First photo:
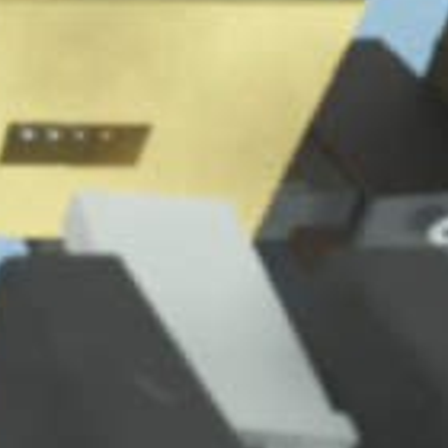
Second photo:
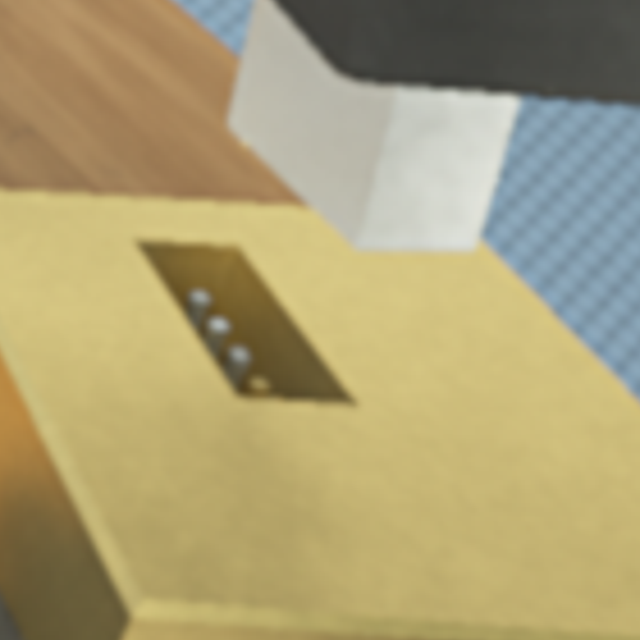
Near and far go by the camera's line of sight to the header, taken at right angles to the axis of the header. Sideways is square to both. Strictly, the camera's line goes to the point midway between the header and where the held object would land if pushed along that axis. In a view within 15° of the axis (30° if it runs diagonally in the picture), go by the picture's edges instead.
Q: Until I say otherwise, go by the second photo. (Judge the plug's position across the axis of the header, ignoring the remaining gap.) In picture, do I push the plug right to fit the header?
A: No
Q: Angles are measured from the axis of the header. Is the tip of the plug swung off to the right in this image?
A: Yes.
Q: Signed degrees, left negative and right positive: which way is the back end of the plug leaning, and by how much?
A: -6°
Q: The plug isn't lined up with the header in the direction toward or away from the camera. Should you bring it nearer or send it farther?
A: Farther
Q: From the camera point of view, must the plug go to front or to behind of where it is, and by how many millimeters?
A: To behind, 1.4 mm
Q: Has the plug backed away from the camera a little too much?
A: No
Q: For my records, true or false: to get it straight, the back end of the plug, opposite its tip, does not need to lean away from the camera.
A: True
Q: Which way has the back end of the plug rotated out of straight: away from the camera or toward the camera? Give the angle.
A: Away from the camera, 2°
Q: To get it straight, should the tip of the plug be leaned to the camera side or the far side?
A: Lean it 2° to the far side.
